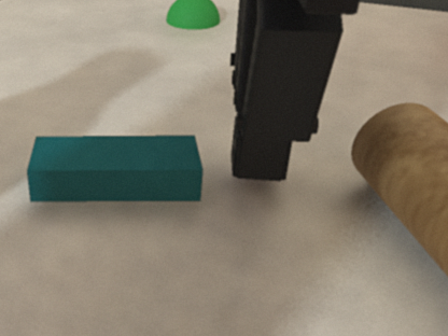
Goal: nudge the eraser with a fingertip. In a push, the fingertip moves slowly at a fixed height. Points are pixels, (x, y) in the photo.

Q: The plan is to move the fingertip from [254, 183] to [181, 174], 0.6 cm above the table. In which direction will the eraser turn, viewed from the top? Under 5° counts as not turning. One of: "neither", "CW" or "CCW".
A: neither
